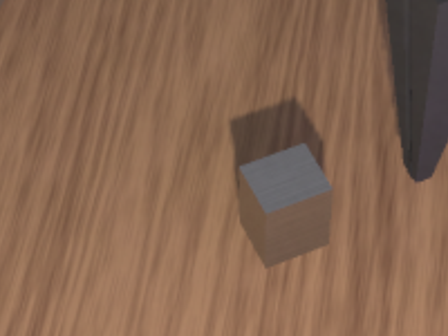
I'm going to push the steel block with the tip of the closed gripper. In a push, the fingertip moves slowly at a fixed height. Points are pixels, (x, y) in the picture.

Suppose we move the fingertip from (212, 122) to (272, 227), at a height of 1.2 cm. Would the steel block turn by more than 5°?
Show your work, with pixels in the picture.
In the picture, it goes mostly down.
The center of mass is at (285, 206). Projected to the push's height, it's at (284, 215).
The push's line passes left of the center of mass.
Pushing down, left of the center of mass, turns it counterclockwise.
Answer: Yes
